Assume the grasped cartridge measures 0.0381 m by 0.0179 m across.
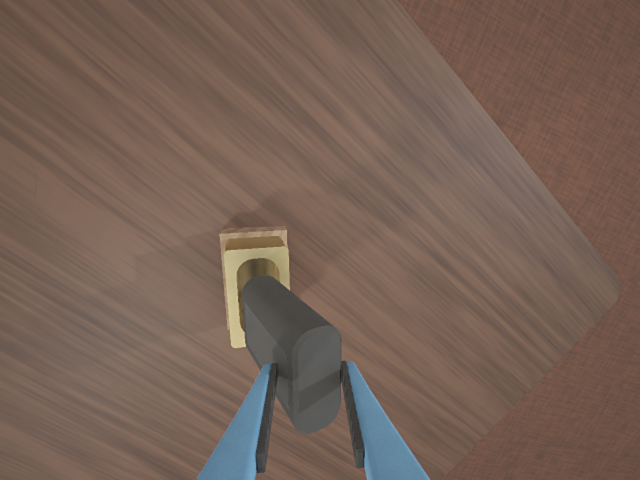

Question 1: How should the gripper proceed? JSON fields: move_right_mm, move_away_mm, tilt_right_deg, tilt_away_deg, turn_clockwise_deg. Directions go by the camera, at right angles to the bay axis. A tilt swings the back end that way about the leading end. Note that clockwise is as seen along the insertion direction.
{"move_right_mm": 0.3, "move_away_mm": -5.0, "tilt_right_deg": -15, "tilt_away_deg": -2, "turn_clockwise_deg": 0}
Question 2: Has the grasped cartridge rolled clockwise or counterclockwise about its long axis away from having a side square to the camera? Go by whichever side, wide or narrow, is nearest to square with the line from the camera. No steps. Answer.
Clockwise
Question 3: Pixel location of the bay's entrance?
(259, 298)
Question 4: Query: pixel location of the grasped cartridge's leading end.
(261, 313)
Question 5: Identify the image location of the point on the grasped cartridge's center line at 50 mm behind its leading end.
(310, 372)
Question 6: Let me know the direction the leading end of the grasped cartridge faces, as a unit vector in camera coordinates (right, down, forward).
[-0.49, -0.20, 0.85]
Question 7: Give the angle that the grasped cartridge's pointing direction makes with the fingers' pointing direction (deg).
27 deg
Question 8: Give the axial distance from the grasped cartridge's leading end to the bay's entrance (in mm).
6.6 mm
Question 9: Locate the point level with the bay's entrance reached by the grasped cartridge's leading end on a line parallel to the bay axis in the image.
(260, 307)
